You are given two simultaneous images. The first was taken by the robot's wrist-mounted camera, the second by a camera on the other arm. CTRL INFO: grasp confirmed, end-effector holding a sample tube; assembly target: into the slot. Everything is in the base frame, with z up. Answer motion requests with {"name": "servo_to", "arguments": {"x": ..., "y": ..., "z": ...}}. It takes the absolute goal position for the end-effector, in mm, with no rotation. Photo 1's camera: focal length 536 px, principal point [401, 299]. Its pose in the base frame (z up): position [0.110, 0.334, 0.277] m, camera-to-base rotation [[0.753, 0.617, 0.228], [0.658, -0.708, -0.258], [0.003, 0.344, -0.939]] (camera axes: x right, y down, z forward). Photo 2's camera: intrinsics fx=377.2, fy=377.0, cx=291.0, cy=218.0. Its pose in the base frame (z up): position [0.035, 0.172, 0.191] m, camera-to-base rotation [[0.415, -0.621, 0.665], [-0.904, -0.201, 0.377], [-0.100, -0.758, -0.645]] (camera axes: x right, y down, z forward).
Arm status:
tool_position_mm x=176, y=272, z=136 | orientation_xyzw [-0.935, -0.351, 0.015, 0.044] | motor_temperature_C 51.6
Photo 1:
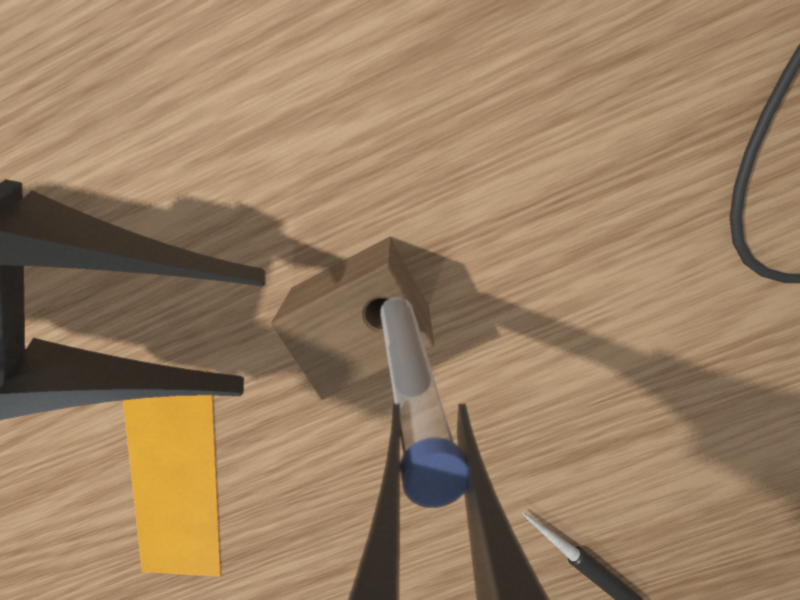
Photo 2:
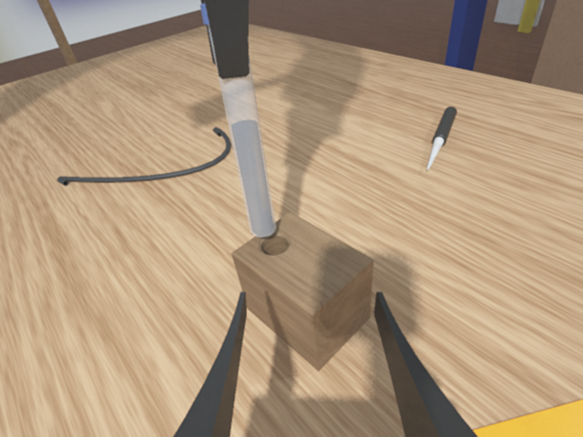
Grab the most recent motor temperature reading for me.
51.6 C
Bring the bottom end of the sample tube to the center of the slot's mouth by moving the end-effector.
{"name": "servo_to", "arguments": {"x": 173, "y": 264, "z": 130}}
